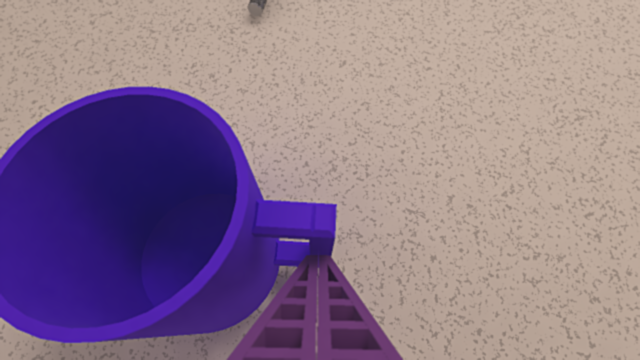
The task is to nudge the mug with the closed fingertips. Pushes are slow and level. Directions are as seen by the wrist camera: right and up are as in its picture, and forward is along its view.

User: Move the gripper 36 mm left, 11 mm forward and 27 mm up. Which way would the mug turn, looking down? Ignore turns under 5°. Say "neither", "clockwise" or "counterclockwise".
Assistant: counterclockwise
